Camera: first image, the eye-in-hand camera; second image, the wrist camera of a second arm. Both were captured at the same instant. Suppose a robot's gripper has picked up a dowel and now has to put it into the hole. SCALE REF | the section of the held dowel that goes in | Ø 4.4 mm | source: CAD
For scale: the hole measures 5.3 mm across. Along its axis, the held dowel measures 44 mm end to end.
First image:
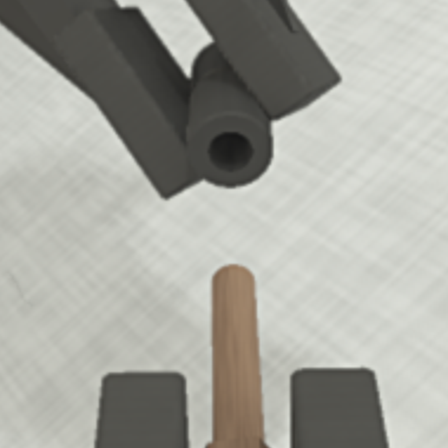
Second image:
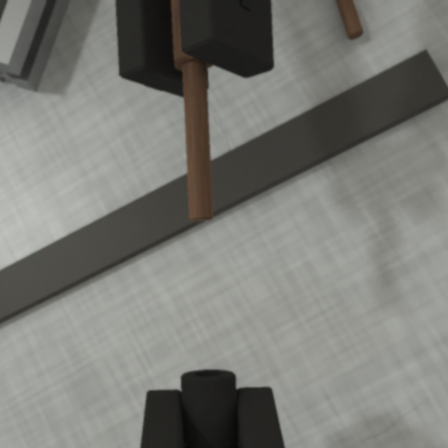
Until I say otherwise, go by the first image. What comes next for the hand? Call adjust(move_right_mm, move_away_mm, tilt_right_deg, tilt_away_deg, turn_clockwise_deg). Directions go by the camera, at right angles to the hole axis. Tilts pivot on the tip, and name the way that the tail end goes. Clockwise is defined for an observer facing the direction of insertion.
adjust(0.0, 0.0, 0, 0, 0)
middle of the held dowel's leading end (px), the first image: (233, 281)
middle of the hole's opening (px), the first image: (230, 151)
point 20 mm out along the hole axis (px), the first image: (232, 237)
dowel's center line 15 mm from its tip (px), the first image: (236, 371)
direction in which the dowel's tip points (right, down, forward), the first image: [0.05, -0.46, 0.89]
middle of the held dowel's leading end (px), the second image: (201, 220)
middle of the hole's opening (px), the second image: (208, 373)
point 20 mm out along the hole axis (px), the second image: (203, 266)
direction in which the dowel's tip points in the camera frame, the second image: [0.05, 1.00, 0.03]
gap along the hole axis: 28.4 mm
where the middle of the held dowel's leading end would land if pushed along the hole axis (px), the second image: (208, 373)
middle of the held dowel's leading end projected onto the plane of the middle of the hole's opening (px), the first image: (230, 152)
